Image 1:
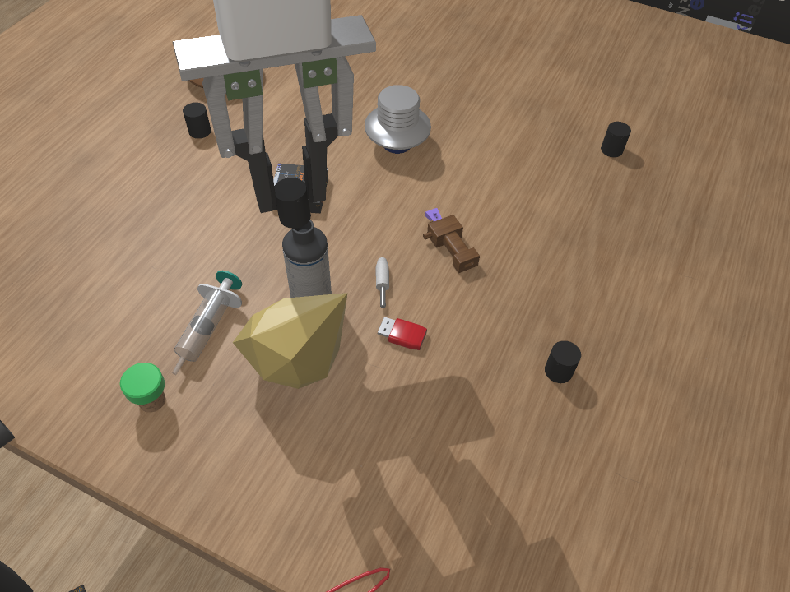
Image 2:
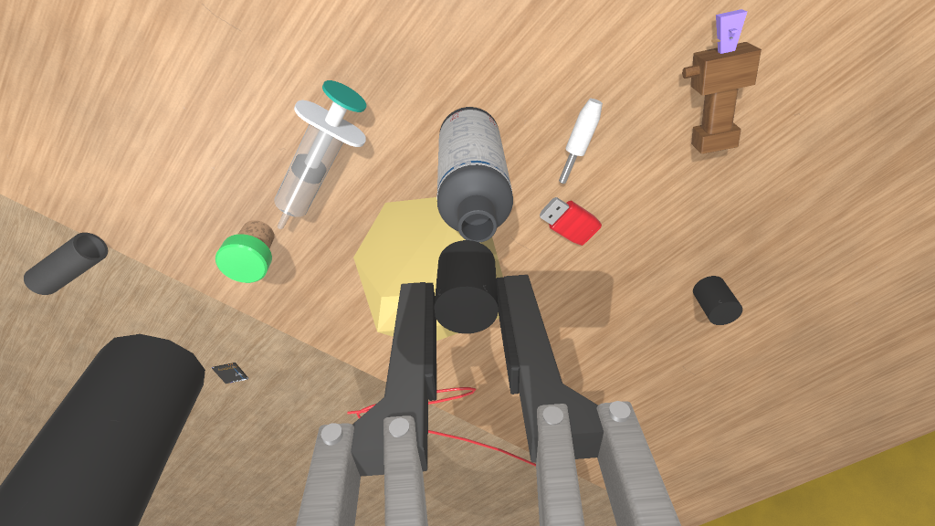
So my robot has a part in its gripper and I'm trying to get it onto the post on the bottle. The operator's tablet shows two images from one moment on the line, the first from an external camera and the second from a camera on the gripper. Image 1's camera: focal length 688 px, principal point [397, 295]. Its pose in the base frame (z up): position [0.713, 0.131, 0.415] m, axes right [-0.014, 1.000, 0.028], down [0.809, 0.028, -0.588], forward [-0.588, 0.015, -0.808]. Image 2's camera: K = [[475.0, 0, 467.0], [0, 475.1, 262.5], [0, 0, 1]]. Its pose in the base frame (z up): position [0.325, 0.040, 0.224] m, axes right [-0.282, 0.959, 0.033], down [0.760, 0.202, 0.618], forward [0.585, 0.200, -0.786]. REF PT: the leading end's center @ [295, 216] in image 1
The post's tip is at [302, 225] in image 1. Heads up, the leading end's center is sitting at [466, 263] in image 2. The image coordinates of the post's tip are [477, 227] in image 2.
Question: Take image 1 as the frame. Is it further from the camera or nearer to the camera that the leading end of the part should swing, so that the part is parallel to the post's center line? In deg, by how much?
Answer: further, 0.7°
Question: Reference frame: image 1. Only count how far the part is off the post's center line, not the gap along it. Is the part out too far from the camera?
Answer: No
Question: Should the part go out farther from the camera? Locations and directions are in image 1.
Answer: Yes
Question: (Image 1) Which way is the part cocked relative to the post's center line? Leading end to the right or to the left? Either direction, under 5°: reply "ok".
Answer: ok
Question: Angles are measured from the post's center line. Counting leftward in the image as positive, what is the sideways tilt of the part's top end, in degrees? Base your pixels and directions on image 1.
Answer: 2.4°
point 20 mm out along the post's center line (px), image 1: [299, 204]
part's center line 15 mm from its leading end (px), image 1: [291, 200]
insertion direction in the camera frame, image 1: [-0.03, 0.59, 0.81]
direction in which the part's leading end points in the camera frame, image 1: [0.01, 0.59, 0.81]
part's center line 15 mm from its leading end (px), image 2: [466, 291]
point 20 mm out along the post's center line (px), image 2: [480, 261]
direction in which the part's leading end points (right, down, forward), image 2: [0.01, -0.61, 0.80]
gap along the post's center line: 15 mm
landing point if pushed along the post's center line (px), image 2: [465, 238]
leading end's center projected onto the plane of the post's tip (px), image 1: [297, 232]
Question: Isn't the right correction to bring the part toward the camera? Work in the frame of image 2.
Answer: Yes
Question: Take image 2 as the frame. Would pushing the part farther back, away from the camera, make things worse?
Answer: Yes
